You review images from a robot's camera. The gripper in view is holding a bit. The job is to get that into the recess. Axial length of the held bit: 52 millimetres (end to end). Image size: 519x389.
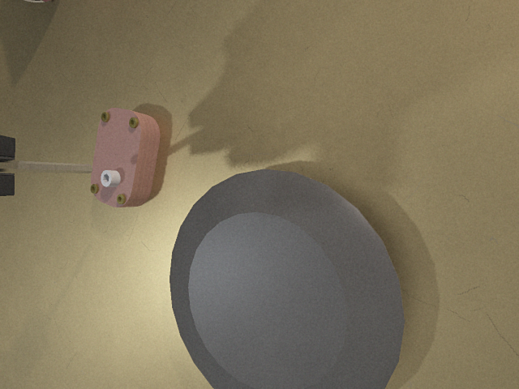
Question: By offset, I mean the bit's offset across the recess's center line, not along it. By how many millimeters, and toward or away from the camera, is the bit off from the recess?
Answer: 2 mm toward the camera.

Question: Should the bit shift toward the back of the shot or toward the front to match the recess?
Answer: Toward the back

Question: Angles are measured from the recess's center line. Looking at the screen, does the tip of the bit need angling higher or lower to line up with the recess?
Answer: Lower

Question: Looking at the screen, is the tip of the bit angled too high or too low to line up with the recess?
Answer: Too high

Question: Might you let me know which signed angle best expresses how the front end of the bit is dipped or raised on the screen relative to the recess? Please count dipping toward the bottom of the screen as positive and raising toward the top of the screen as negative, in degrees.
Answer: -2°

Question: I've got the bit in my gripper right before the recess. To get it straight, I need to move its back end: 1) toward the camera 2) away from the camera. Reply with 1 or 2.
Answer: 2

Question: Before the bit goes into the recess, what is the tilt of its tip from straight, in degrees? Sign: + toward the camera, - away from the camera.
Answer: -4°

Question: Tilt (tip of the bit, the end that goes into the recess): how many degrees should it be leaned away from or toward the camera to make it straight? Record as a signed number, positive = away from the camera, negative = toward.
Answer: -4°

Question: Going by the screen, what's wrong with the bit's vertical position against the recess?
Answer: It's high

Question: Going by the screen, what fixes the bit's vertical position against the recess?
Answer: Bring it lower

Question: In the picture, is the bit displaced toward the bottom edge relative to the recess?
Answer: No
